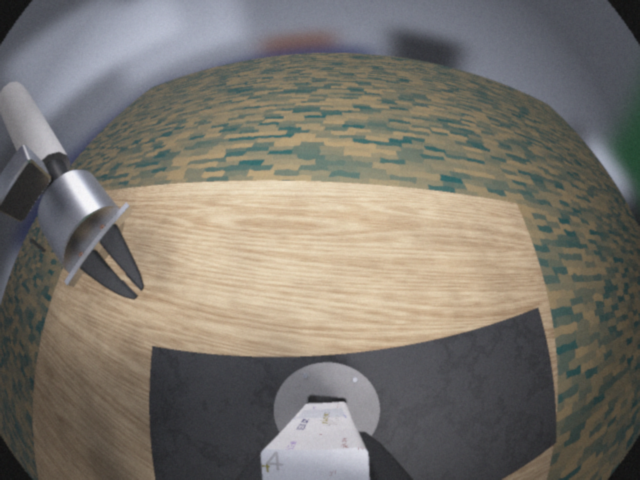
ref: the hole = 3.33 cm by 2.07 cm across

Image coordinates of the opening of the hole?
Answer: (326, 408)
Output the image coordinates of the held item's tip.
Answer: (325, 414)
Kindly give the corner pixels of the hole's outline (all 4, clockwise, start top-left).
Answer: (308, 395), (346, 398), (344, 420), (305, 416)
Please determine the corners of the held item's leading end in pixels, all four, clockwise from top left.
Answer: (304, 403), (346, 401), (347, 424), (305, 426)
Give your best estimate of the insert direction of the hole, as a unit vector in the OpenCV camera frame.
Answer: [0.05, 0.53, 0.84]
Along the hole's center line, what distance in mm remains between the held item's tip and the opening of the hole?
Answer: Can't tell exactly from nearly end-on: about 12 to 35 mm. A look from the side would settle it.
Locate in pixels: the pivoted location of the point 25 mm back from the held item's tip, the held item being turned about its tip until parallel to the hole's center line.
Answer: (324, 421)
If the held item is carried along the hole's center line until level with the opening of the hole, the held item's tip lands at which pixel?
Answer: (326, 410)
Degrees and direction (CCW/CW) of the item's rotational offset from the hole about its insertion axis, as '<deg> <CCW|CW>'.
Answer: 9 CCW
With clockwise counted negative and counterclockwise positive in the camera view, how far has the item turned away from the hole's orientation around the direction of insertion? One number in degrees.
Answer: +9°
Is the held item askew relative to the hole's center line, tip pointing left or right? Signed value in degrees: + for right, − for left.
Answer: 0
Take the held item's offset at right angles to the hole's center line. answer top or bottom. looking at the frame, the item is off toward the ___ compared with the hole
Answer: bottom
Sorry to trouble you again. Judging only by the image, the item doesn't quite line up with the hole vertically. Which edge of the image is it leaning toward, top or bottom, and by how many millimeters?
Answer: Bottom, 2.0 mm
